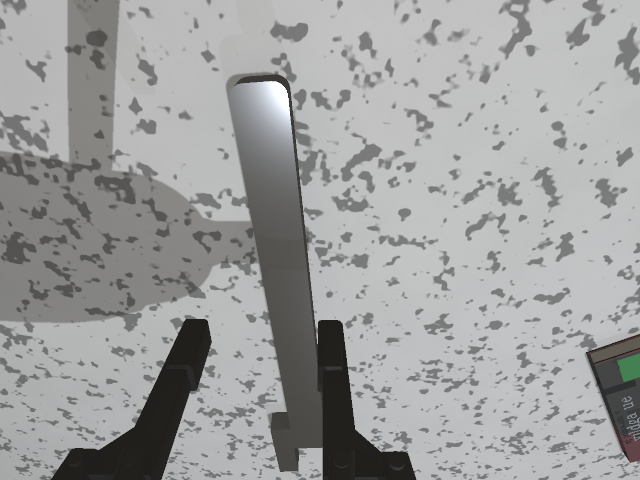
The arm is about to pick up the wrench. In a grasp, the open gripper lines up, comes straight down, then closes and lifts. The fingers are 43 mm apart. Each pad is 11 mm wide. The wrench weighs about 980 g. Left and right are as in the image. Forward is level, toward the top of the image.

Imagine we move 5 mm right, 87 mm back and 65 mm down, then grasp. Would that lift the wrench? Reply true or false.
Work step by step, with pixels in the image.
Open fingertips: [260, 354] and [326, 355]
Their height above the table: 9 mm
Way in: clear.
The fingers overlap it by 6 mm from their tips.
Width at the pads: 25 mm
Once gripped, the pads press on it head-on.
Weight: about 980 g
Center of mass: [297, 346], 6 mm horizontally from the middle of where it's gripped
The pads can hold that.
Answer: true
